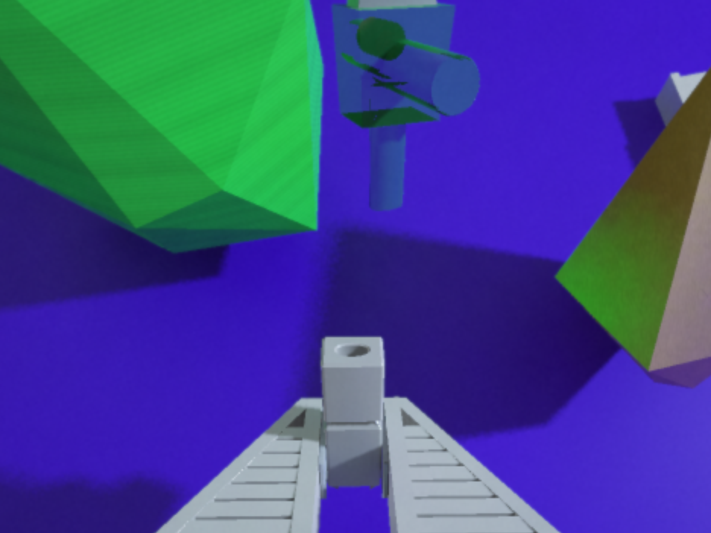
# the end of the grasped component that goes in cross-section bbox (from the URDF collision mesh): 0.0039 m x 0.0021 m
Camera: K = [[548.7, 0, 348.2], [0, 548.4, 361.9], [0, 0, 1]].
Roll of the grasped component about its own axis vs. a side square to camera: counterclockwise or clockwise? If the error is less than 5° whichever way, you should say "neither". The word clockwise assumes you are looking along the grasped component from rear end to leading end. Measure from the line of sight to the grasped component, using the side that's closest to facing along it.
counterclockwise

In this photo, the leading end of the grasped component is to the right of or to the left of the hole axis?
right

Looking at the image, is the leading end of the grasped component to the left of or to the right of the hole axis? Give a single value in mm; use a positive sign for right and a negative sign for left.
+4.0

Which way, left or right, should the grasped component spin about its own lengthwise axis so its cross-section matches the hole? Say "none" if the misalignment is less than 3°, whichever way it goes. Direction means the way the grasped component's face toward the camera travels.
left

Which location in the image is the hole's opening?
(352, 349)

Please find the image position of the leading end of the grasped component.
(386, 206)

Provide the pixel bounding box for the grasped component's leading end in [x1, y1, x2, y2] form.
[369, 202, 402, 211]

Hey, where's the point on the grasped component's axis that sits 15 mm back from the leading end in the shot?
(390, 53)

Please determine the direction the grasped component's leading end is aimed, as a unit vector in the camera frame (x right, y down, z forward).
[0.01, 0.80, 0.60]

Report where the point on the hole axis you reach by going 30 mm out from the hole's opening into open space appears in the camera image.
(349, 110)

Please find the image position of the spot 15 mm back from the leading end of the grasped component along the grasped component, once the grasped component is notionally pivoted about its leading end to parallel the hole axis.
(390, 54)

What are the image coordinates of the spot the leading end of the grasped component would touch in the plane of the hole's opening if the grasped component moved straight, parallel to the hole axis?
(381, 349)
